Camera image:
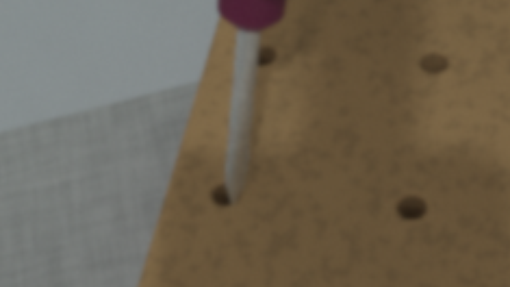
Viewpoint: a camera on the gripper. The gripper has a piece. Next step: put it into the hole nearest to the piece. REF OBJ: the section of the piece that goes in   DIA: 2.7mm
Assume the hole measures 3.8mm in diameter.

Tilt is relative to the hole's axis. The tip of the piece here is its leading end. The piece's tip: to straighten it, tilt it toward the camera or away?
Away, by 8.6°.

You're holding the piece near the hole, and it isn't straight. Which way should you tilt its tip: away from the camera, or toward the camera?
away

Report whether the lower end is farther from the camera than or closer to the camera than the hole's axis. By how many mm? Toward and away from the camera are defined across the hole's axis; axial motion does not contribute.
3.9 mm closer

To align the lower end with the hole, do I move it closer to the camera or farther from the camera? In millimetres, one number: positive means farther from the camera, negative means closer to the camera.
+3.9

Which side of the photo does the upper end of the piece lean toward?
The right.

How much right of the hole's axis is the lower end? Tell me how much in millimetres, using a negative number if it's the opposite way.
+0.4
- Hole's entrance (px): (226, 192)
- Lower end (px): (233, 204)
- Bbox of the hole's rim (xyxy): [211, 181, 240, 204]
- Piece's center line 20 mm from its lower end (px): (244, 78)
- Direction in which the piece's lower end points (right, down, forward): [-0.09, 0.78, 0.62]
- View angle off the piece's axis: 48.1°
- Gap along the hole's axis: 2.2 mm
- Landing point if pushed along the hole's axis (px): (236, 214)
